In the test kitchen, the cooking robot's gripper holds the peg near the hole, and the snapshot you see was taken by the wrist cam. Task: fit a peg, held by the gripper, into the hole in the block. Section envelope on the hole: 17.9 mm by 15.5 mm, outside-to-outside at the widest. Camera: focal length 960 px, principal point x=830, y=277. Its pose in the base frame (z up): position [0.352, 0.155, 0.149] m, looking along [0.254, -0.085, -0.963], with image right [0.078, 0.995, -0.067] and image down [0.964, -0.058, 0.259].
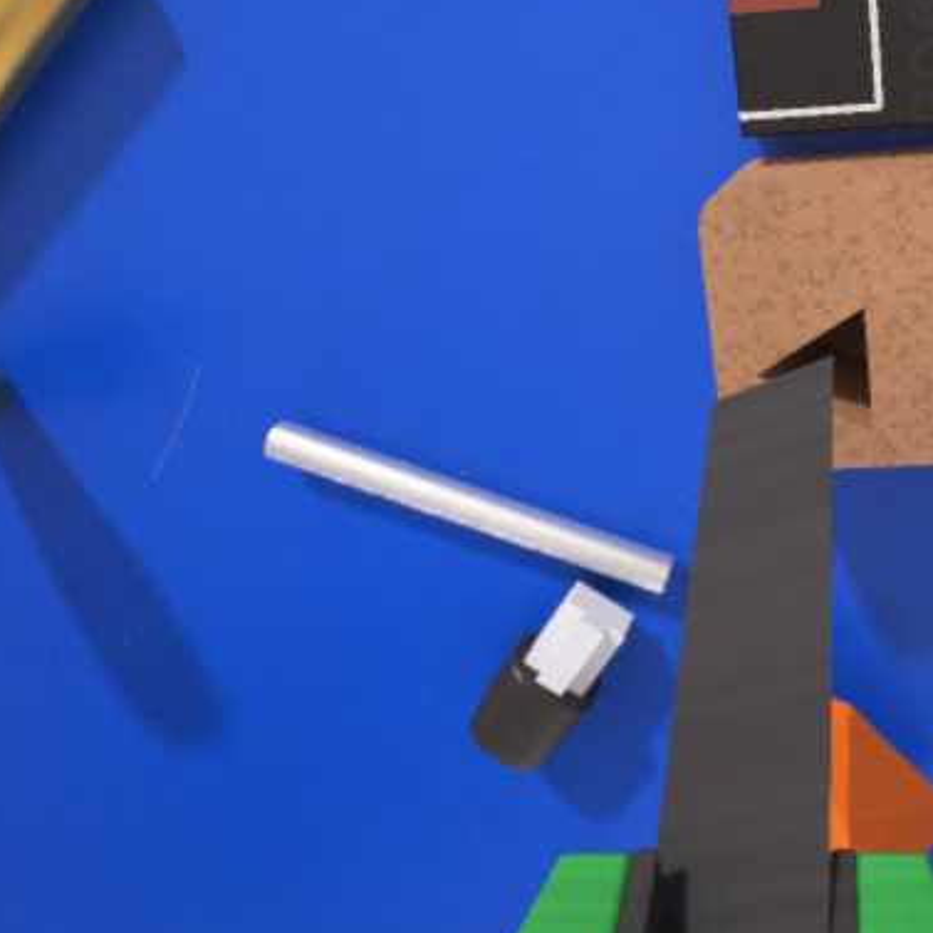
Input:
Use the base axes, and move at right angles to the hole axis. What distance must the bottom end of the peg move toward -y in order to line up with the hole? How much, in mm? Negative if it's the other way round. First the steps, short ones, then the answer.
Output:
Move to the right ≈ 3.9 mm, along [0.29, 0.96, 0.00]
Move further from the camera ≈ -1.0 mm, along [0.96, -0.29, 0.00]
y: 3.9 × 0.96 + -1.0 × -0.29 = 4.0 mm
Answer: -4.0
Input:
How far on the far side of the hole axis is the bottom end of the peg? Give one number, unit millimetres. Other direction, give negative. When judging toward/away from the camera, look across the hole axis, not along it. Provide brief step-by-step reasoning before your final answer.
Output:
Leading end at x=792, y=402, hole at x=830, y=372
Gap along the axis ≈ 10.5 mm
Pushed straight in, it lands at x=800, y=372
Its miss has a component of 7.2 px further from the camera
Scale that way ≈ 6.94 px/mm
Offset = 7.2 / 6.94 = 1.0 mm
Answer: 1.0
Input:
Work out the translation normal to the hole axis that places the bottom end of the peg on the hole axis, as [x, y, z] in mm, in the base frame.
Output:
[0.2, 4.1, 0.0]
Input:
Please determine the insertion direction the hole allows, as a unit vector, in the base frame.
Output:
[0.00, 0.00, -1.00]
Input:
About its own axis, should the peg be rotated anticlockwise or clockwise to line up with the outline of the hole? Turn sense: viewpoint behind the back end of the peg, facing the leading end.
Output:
anticlockwise
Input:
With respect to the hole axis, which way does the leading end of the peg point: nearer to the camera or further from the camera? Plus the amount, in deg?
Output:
nearer, 26 degrees
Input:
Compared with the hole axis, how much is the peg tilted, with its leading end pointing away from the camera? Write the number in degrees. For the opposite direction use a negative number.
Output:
-26
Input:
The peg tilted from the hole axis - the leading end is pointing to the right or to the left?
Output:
left
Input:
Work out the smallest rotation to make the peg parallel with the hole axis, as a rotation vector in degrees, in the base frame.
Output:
[1, -28, 0]
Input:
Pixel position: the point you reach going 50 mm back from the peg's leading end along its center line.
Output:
x=772, y=850
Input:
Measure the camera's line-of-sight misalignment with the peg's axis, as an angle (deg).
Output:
50 degrees
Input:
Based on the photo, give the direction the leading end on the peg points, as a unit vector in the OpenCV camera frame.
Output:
[0.01, -0.68, 0.74]
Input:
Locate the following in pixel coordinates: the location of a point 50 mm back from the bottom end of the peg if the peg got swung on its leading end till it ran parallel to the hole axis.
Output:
x=721, y=661
